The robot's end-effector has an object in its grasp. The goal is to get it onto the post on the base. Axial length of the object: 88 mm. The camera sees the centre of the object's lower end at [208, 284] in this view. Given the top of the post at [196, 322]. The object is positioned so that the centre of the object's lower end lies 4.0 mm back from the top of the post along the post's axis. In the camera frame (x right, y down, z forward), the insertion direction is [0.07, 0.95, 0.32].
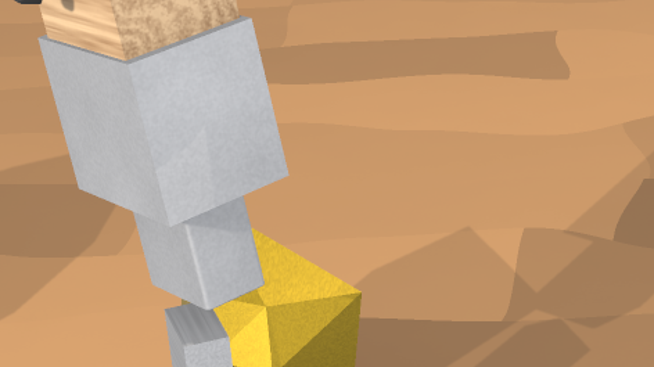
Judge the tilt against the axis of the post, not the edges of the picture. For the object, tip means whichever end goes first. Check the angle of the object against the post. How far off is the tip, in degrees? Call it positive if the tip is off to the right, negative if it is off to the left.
+6°
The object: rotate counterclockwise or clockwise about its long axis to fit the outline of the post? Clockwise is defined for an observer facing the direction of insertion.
Clockwise
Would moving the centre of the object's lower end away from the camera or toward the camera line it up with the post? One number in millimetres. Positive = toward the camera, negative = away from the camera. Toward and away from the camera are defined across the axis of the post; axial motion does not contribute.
7.9
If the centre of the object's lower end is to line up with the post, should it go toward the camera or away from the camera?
Toward
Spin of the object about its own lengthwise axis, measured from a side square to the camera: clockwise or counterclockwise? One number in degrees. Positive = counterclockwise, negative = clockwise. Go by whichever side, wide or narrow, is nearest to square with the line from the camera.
24
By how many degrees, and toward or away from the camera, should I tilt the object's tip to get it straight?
2 degrees, away from the camera.
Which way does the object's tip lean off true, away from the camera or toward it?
Toward
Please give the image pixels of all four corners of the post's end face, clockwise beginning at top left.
[164, 309], [207, 299], [228, 336], [183, 347]
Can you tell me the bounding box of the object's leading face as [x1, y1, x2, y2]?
[150, 259, 267, 312]
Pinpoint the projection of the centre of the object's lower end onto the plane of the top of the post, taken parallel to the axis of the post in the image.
[210, 303]
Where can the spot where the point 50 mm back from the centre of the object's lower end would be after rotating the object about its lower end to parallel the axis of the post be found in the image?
[175, 44]
